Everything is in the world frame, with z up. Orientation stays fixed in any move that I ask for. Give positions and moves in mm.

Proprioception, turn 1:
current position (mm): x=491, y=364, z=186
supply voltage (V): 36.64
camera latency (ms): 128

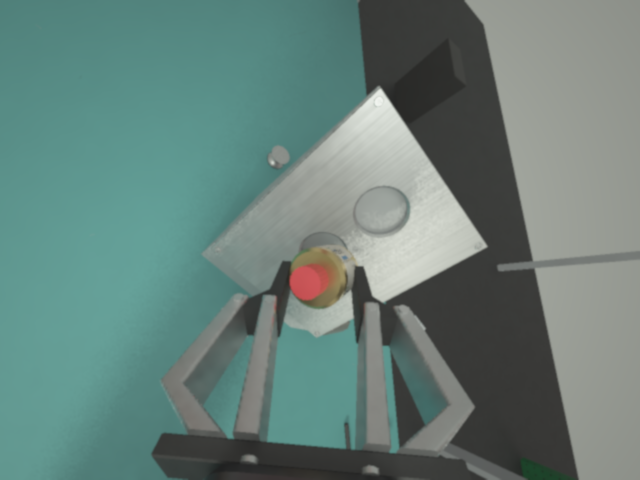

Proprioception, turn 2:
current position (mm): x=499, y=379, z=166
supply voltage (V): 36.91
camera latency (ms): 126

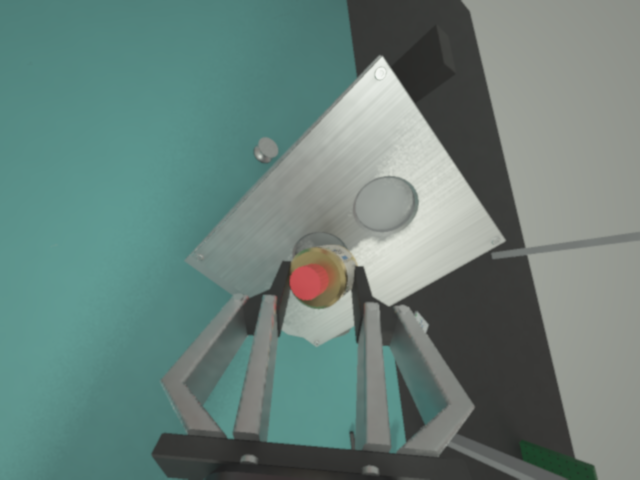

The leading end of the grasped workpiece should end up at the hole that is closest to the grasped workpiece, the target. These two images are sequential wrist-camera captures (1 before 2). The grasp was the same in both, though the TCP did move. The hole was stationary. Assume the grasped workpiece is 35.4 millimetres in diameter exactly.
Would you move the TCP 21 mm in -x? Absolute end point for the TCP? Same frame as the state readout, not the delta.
x=478, y=379, z=166
